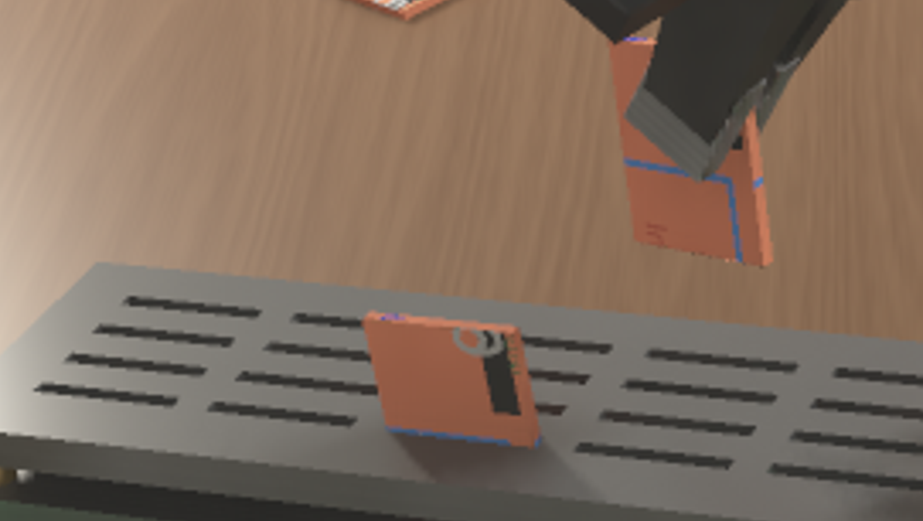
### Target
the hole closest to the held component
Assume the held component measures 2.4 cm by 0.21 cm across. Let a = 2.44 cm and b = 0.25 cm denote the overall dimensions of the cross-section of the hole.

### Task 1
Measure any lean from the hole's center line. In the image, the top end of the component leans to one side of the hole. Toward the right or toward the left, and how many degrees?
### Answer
Toward the right, 2°

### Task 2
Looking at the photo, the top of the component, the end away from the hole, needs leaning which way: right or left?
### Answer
left

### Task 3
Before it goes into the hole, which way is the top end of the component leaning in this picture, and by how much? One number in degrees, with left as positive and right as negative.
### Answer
-2°

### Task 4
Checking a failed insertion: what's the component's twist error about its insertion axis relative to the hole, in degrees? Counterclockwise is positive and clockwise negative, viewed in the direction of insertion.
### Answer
-14°

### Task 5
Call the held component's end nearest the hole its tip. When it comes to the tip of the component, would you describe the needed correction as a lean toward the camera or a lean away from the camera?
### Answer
Away

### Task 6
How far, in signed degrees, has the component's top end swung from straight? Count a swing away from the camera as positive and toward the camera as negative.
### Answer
+7°
